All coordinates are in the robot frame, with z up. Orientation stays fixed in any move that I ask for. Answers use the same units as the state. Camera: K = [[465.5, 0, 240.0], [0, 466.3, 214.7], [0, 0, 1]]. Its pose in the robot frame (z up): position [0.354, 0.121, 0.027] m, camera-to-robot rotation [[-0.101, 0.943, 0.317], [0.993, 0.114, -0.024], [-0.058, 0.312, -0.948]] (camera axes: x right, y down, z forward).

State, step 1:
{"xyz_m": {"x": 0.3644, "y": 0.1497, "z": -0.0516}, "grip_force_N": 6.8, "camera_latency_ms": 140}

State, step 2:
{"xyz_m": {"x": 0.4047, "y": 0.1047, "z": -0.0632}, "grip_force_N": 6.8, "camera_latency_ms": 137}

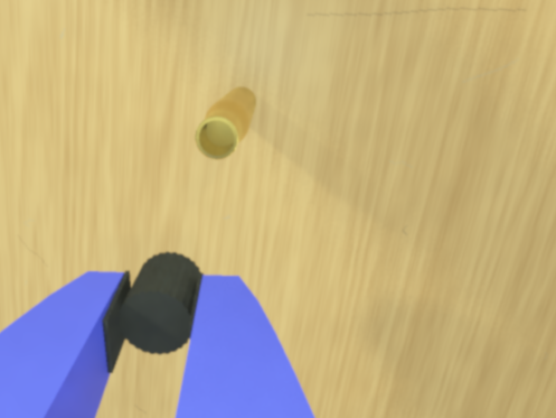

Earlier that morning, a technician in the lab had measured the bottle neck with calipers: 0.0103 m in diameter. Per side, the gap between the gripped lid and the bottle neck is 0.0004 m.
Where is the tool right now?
{"x": 0.4047, "y": 0.1047, "z": -0.0632}
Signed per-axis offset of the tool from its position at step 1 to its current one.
{"x": 0.0403, "y": -0.0450, "z": -0.0116}
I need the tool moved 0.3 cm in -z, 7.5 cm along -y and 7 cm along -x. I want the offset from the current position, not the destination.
{"x": -0.0700, "y": -0.0750, "z": -0.0030}
